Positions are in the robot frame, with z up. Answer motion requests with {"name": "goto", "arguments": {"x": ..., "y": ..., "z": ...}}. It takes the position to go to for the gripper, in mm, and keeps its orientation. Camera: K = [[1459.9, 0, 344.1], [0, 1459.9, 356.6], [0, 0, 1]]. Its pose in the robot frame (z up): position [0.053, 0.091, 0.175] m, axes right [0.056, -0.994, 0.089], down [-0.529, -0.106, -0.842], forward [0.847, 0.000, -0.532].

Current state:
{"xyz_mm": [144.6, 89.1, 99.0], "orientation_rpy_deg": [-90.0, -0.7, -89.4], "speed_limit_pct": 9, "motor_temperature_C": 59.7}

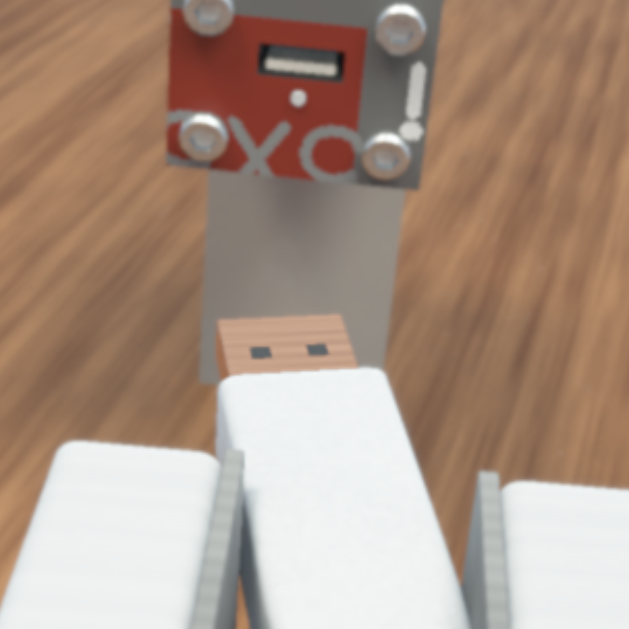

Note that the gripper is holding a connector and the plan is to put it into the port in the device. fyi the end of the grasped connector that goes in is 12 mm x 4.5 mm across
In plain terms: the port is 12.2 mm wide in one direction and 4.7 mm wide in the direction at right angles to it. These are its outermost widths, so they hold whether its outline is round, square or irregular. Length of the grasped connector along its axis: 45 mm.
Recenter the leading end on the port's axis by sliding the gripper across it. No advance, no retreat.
{"name": "goto", "arguments": {"x": 144.6, "y": 92.1, "z": 97.8}}
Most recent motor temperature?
59.7 C
